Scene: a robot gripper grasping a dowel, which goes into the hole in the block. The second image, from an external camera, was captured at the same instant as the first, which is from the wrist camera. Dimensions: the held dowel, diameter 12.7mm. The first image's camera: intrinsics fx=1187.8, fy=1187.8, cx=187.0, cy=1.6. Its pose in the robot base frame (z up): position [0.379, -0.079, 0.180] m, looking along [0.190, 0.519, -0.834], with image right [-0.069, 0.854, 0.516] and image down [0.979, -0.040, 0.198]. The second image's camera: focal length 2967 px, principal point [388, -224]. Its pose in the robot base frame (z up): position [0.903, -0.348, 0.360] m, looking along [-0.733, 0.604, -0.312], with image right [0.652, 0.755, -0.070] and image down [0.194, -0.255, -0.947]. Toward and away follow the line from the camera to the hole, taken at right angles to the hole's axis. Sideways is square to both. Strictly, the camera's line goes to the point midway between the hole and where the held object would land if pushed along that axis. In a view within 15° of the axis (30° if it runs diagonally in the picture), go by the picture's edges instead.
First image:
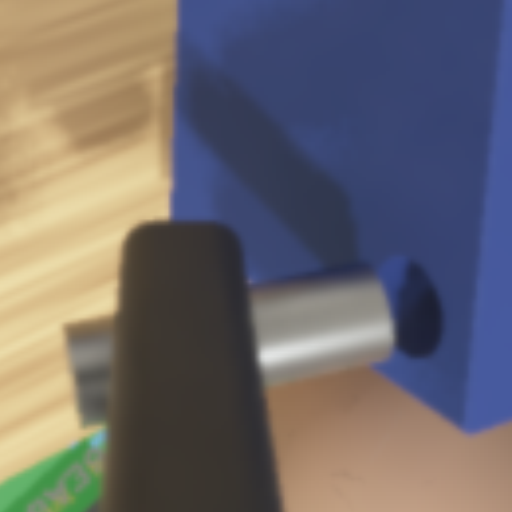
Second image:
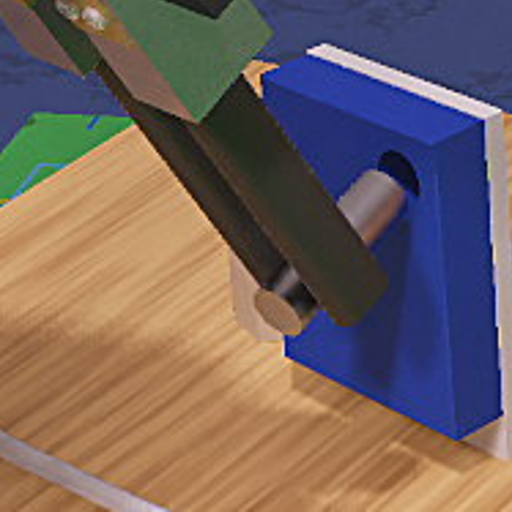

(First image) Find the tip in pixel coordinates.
[373, 310]

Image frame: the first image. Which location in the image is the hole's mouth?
[407, 307]

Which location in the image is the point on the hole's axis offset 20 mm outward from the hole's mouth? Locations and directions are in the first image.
[282, 341]

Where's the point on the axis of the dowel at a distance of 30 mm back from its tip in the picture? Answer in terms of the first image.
[147, 359]

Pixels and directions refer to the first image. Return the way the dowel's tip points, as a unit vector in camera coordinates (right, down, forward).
[0.97, -0.15, 0.20]

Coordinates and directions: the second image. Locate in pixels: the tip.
[384, 192]

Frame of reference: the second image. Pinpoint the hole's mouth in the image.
[398, 178]

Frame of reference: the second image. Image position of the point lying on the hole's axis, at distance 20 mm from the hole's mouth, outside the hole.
[330, 211]

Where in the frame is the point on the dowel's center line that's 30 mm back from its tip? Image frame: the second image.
[303, 282]

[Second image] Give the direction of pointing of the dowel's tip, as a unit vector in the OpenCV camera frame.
[0.57, -0.56, 0.60]

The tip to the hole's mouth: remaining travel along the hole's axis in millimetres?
4 mm

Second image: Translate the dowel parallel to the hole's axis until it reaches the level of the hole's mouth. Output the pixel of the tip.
[399, 184]

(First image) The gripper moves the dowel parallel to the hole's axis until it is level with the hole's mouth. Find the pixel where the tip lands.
[400, 303]

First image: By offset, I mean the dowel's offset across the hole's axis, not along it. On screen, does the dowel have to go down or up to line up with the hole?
Down

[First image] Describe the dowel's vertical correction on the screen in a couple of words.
Move it down

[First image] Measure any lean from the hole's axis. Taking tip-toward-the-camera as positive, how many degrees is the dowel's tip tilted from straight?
19 degrees

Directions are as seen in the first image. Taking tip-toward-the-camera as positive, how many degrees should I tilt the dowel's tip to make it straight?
-19 degrees

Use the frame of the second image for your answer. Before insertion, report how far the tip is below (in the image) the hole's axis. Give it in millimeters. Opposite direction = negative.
1

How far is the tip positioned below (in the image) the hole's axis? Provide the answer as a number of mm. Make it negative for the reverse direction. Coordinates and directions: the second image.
1
